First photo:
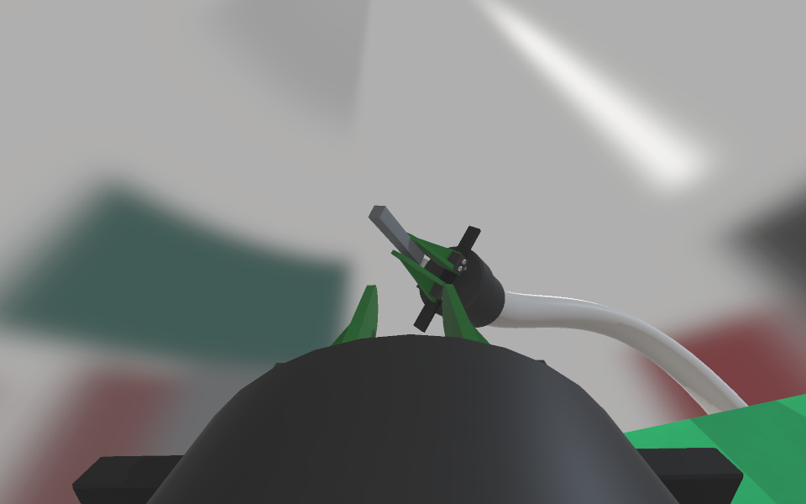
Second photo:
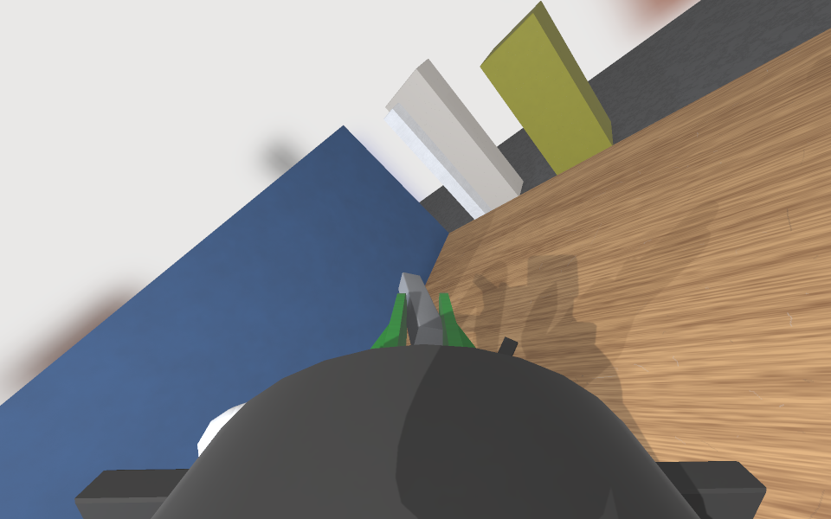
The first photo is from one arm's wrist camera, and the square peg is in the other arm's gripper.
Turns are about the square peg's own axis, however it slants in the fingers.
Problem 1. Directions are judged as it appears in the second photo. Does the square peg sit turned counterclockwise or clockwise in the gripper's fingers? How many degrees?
Clockwise, 15°
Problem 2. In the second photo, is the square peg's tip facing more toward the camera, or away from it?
Away
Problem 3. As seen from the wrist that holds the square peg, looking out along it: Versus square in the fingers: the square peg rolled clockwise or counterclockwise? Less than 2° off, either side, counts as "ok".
Clockwise
